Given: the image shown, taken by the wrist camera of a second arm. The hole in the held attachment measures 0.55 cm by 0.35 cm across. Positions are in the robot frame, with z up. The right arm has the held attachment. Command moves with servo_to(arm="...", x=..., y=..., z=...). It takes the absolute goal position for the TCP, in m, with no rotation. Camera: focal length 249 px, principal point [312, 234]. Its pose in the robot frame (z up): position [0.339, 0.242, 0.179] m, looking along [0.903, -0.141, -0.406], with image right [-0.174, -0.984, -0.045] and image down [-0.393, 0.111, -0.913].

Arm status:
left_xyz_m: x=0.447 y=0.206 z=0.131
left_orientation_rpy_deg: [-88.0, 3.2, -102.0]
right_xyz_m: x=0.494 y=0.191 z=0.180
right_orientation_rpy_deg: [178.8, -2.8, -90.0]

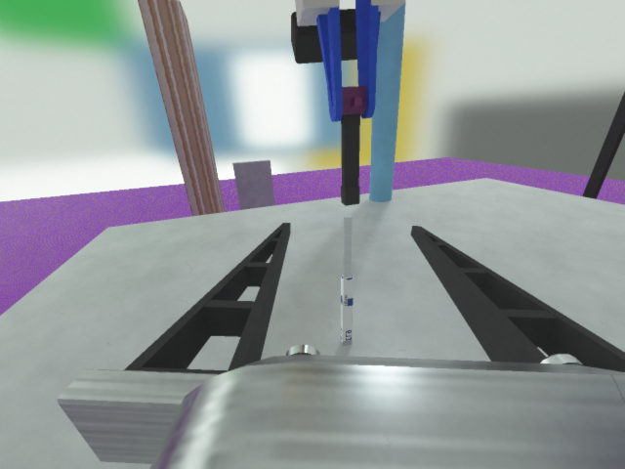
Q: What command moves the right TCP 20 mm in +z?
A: servo_to(arm="right", x=0.494, y=0.191, z=0.200)
